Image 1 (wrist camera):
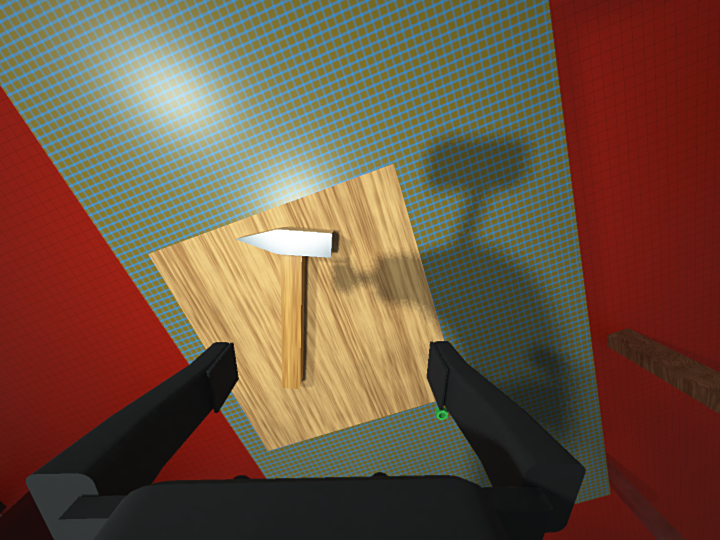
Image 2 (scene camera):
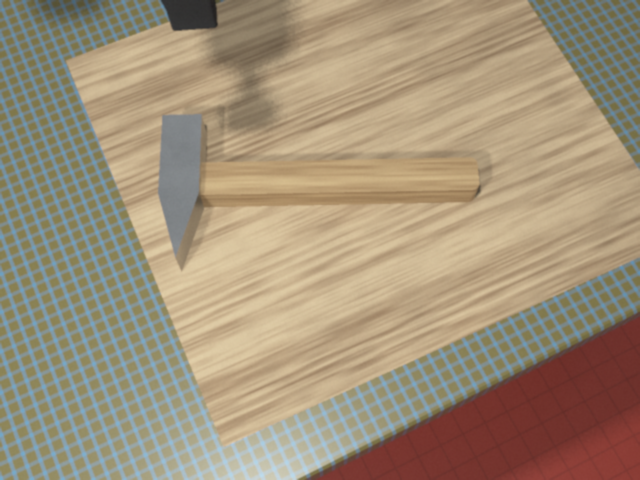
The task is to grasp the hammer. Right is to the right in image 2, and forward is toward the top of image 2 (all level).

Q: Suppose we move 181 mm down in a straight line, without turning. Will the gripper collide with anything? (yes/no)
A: yes
